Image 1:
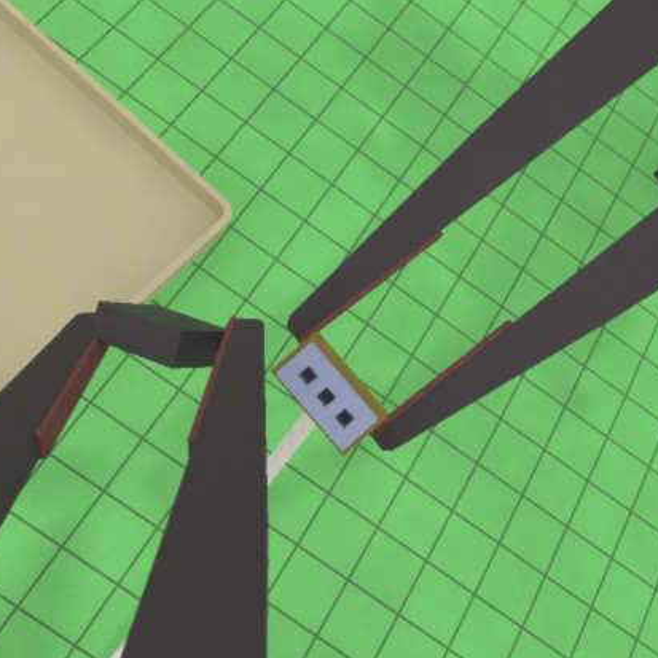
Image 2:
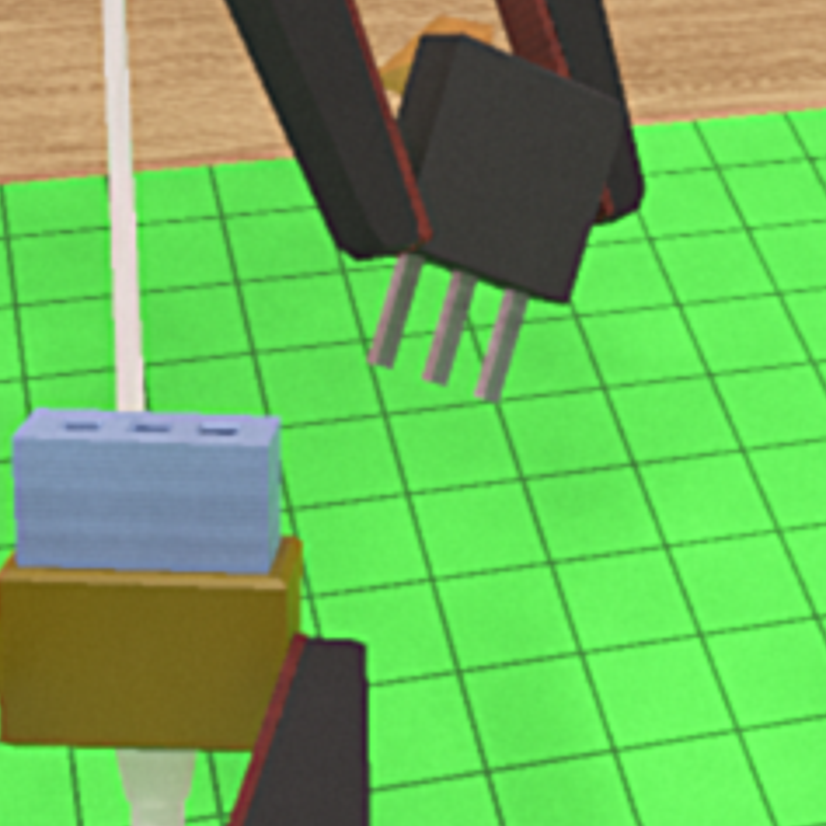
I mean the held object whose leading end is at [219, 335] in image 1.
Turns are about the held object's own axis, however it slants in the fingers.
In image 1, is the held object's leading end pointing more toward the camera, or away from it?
Away
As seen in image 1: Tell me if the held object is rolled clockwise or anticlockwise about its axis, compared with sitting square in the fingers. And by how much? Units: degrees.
Clockwise, 15 deg
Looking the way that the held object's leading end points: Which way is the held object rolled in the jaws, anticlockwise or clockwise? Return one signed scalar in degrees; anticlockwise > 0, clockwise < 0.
-15
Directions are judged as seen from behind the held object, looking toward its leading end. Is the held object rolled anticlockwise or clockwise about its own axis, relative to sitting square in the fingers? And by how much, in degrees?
Clockwise, 15 deg
